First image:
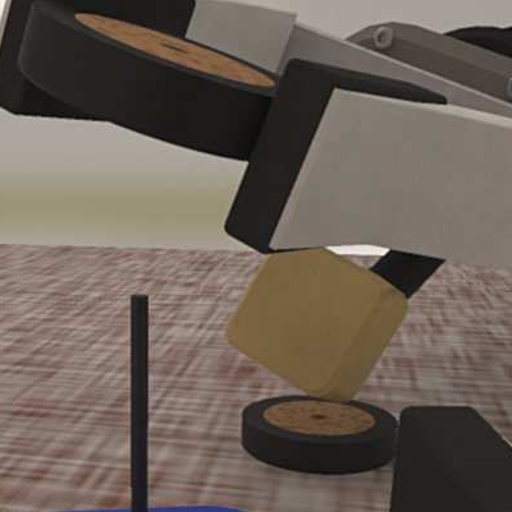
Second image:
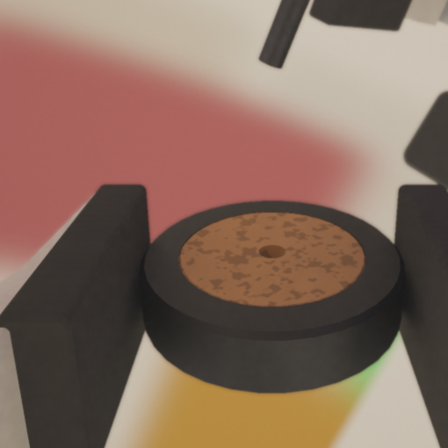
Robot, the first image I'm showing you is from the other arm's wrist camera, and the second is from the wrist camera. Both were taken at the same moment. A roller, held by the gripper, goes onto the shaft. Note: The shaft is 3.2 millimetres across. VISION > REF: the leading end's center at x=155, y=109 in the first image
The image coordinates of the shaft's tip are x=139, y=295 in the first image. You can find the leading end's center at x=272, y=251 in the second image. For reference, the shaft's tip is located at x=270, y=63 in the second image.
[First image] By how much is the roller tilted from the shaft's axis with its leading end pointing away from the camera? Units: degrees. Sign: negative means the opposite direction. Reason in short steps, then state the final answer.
If it were straight, the roller would be seen about 91° from end-on
It's seen about 80° from end-on
Its rear end leans 91 - 80 = 11° nearer to the camera, so its leading end points further from the camera
Answer: +11
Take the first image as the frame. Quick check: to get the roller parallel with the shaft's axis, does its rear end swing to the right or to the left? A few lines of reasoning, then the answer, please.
Leading end at x=155, y=109
10 mm back along its center line: x=177, y=43
If it were straight, that would be at x=155, y=39
The difference has a component of 21.6 px to the right
At about 6.86 px/mm, that's 21.6 / 6.86 = 3.1 mm
Its rear end leans asin(3.1 / 10) = 18° that way, so its leading end points to the left
Answer: left
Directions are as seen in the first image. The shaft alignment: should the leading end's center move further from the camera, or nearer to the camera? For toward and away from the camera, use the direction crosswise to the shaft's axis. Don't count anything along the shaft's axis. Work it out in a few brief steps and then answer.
The first image: leading end at x=155, y=109, shaft at x=139, y=295
The second image: leading end at x=272, y=251, shaft at x=270, y=63
Let g be the gap along the axis, d the offset away from the first image's camera, and s the offset to the right in the first image
s ≈ 2.5 mm
In the first image it looks 27.9 mm out along the axis: 0.98 g + 0.18 d = 27.9
In the second image it looks 11.9 mm across the axis (right is positive): -0.56 d + 0.83 s = 11.9
Solving: g = 31.7 mm, d = -17.5 mm
Answer: further
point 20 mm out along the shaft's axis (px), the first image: x=139, y=181
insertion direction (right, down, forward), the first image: [0.01, 0.97, 0.22]
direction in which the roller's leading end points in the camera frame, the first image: [-0.30, 0.86, 0.41]
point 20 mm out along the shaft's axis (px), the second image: x=215, y=200
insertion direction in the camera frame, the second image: [0.37, -0.87, -0.32]
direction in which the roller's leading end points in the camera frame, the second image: [0.00, -0.95, -0.31]
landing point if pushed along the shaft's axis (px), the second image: x=351, y=77
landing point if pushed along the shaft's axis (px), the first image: x=154, y=315
